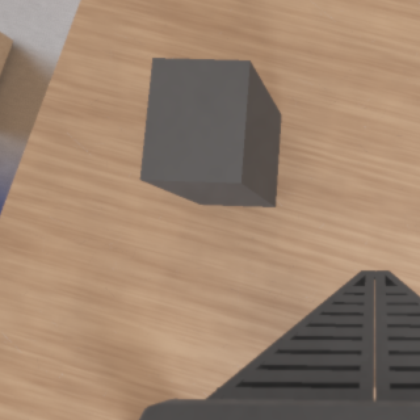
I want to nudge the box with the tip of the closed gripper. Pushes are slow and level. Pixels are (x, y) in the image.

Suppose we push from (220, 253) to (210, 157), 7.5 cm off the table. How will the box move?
It slides along with almost no turn.
